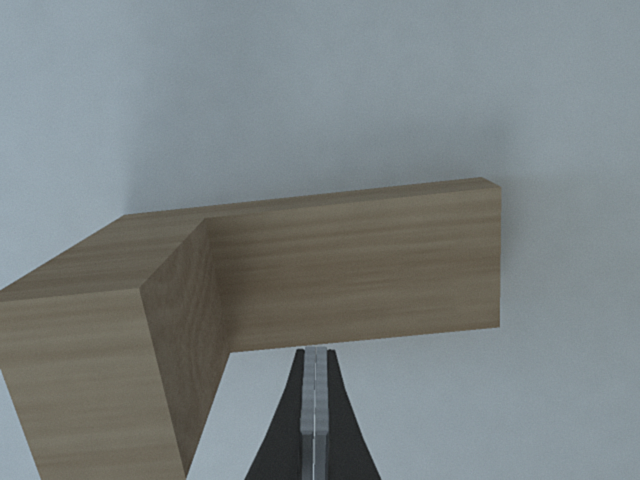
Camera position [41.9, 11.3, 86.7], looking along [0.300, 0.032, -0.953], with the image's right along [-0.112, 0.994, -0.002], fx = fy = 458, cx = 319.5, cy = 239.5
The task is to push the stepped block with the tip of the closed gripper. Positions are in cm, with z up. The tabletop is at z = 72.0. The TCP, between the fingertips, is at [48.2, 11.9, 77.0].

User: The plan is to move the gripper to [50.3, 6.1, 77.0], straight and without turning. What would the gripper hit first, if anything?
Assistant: The stepped block

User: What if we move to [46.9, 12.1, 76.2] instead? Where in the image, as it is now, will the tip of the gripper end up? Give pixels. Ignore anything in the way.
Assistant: [330, 306]

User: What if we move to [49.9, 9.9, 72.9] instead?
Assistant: [253, 337]

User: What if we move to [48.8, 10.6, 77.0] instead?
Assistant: [262, 383]

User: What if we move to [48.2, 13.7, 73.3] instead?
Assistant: [373, 308]

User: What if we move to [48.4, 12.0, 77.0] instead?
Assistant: [322, 376]
